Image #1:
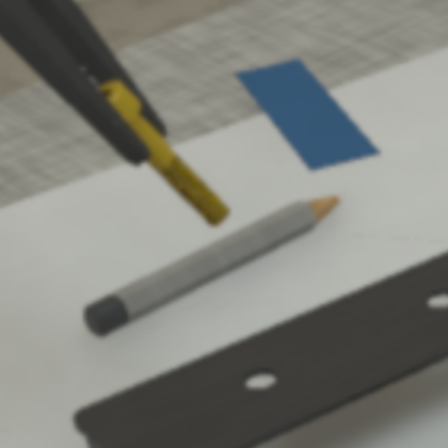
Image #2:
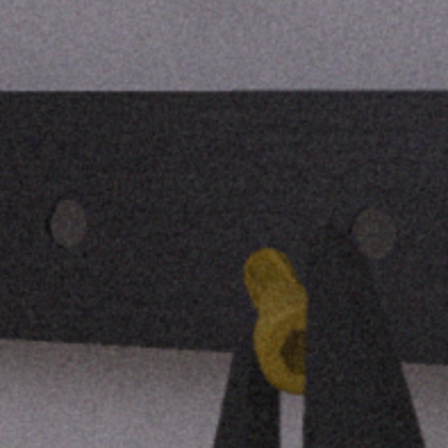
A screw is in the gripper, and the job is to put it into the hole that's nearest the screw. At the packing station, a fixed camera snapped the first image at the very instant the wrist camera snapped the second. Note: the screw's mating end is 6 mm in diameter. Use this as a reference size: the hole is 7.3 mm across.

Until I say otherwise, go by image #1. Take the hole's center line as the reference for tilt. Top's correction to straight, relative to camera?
5° away from the camera.
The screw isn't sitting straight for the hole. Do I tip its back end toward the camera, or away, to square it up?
Away
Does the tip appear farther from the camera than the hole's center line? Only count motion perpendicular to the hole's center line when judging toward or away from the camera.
Yes
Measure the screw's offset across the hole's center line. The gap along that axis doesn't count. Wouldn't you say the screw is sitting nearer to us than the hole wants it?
No
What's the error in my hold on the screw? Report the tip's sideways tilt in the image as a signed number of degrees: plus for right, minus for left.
31°
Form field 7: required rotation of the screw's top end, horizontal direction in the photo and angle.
Right, 31°
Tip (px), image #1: [220, 217]
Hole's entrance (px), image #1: [260, 378]
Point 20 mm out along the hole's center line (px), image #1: [246, 300]
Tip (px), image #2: [267, 271]
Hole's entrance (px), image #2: [372, 233]
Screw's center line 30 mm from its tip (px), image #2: [297, 336]
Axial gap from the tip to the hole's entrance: 39 mm
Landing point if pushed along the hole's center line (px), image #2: [378, 256]
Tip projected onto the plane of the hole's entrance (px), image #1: [249, 374]
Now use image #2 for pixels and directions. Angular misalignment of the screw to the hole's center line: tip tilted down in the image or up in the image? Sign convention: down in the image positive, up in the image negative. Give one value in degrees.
-13
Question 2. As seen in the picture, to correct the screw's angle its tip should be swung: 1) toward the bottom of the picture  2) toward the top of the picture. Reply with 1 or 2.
1
